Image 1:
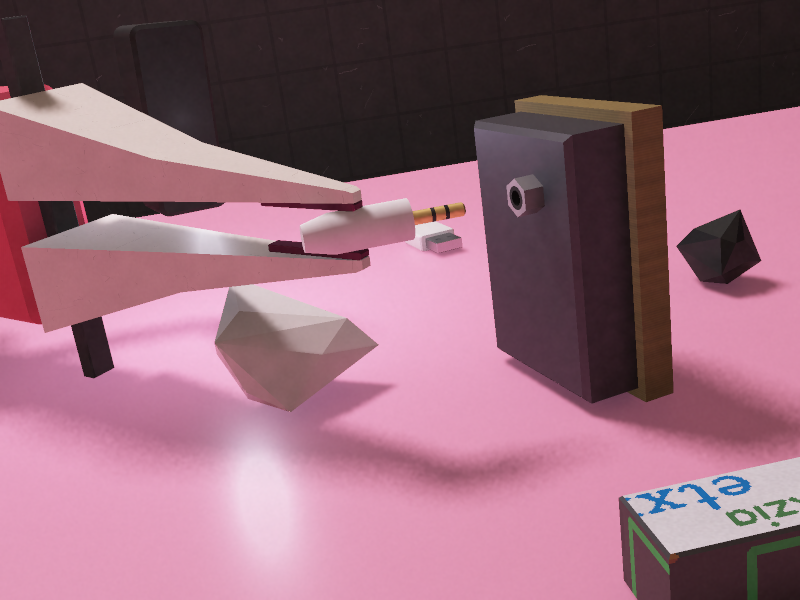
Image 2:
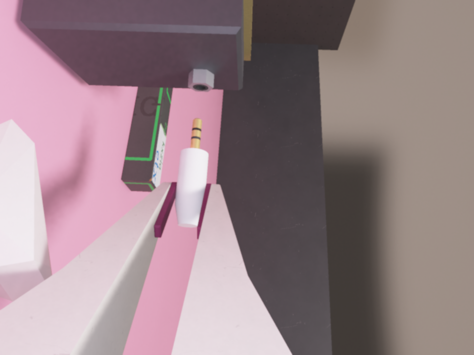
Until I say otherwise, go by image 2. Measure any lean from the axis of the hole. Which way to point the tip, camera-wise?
Toward the camera.

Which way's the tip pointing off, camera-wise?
Away from the camera.

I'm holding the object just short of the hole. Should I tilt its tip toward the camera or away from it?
Toward the camera.

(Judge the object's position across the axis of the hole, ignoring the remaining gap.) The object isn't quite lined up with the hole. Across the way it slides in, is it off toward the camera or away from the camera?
toward
